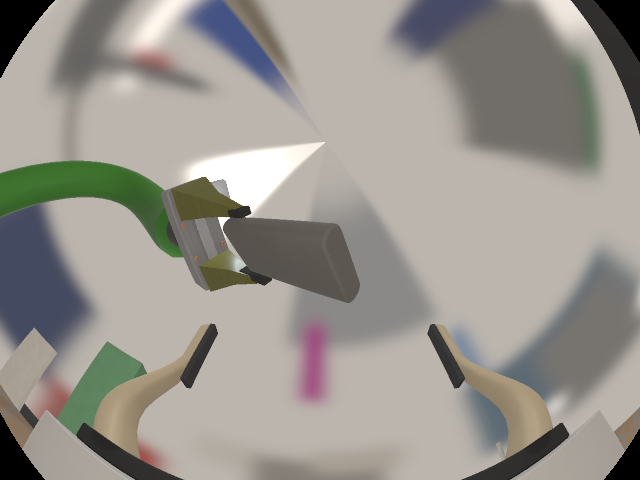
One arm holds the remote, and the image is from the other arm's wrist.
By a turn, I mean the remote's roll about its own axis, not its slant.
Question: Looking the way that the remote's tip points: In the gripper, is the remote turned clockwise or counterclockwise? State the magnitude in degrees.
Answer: 15.1° clockwise

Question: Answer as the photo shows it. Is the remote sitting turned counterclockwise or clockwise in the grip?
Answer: Counterclockwise

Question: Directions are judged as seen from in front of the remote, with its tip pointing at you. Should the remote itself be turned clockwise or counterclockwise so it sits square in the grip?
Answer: Clockwise

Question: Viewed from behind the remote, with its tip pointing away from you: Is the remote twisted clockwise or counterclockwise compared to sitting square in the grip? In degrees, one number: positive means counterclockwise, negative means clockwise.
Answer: -15.1
